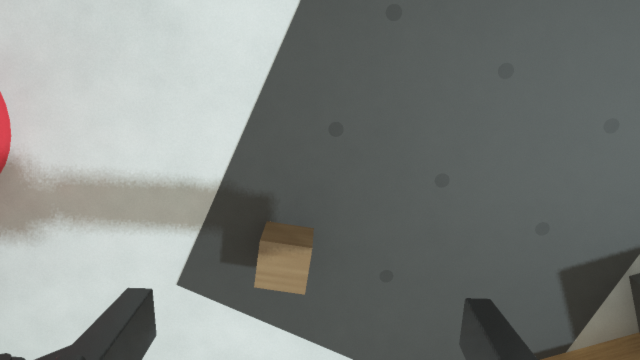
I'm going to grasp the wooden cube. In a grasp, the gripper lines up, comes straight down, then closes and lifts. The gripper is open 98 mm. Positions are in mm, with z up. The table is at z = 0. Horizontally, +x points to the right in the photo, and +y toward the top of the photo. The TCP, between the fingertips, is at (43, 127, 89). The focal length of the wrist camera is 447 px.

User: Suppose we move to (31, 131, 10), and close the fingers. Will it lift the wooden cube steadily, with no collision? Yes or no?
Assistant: No

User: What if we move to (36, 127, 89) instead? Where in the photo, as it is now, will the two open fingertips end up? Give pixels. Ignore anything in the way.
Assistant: (132, 312) and (439, 322)

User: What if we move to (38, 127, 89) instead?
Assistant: (136, 312) and (443, 322)
